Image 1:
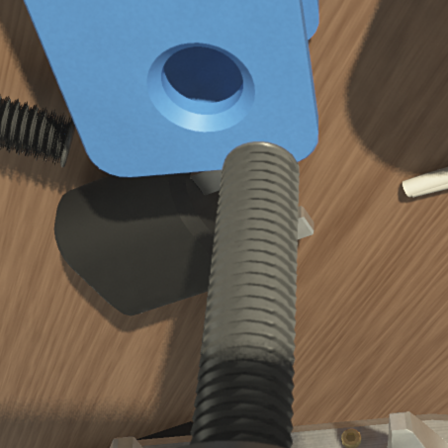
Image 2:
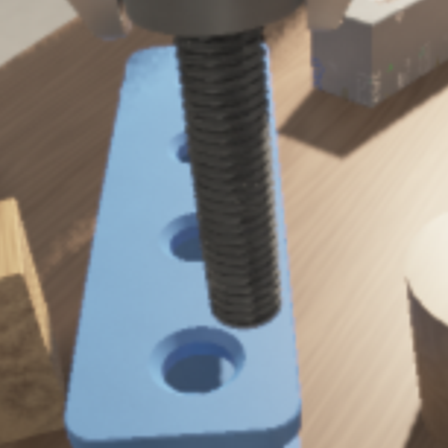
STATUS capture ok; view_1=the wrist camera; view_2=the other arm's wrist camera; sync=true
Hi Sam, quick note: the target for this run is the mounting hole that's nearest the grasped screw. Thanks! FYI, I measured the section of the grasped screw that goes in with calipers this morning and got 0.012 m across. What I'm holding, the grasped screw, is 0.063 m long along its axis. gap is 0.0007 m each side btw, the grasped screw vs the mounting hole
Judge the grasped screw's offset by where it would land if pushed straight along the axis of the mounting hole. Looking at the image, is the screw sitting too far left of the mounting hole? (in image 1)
No
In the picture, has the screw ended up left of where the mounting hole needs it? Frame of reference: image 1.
No
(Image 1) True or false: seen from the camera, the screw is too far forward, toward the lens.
False
